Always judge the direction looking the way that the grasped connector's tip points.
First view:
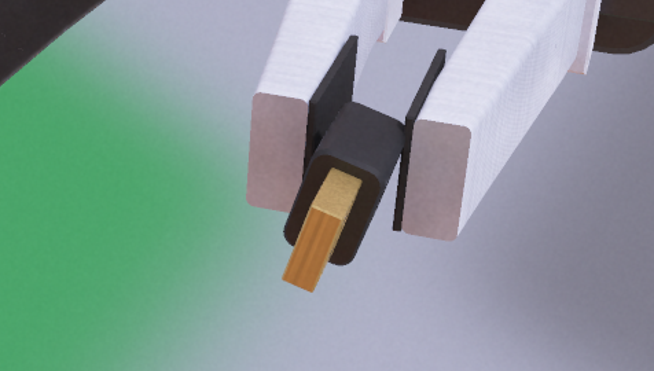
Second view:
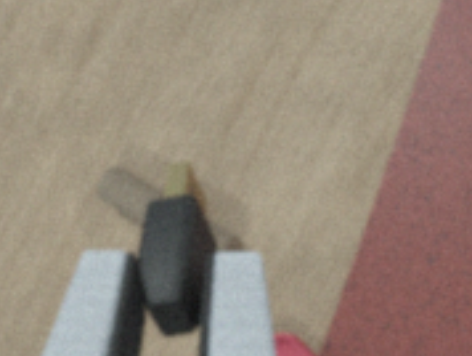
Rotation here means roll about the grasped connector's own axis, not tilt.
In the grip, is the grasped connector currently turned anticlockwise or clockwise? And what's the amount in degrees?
Anticlockwise, 15°
